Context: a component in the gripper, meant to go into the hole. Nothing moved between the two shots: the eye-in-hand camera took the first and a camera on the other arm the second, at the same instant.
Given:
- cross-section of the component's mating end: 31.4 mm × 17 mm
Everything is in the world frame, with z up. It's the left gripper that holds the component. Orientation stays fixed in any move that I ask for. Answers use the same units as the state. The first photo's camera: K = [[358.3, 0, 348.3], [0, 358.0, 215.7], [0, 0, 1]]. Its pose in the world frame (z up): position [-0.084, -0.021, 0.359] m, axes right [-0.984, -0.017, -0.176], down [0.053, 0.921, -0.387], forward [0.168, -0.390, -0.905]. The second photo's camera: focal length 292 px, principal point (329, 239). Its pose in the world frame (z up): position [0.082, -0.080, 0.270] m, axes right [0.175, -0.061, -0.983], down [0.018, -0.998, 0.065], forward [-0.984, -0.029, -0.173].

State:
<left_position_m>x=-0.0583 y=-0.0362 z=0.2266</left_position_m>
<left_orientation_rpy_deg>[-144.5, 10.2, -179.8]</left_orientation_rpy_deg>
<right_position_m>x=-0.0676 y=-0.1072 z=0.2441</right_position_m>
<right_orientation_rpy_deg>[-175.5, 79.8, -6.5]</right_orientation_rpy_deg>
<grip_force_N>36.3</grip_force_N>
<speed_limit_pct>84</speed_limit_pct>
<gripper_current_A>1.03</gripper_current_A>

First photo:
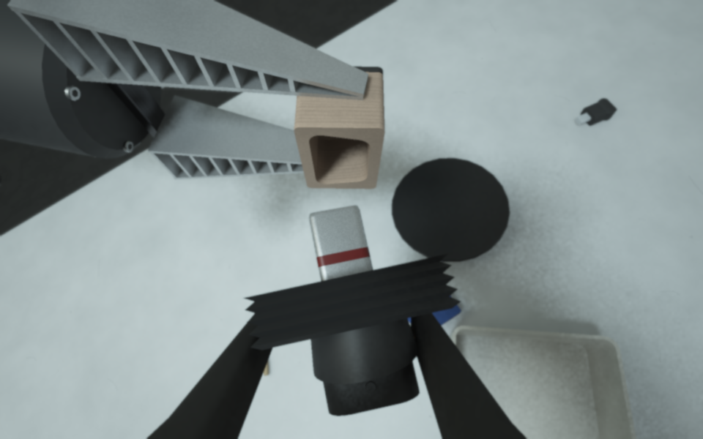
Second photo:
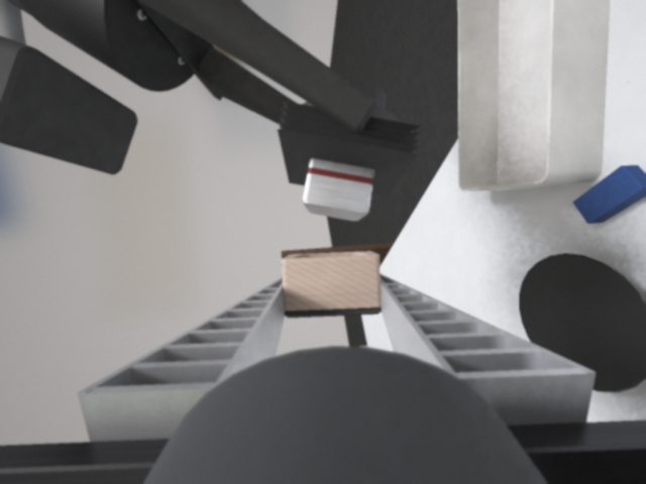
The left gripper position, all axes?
x=-0.0583 y=-0.0362 z=0.2266
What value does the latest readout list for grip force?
36.3 N
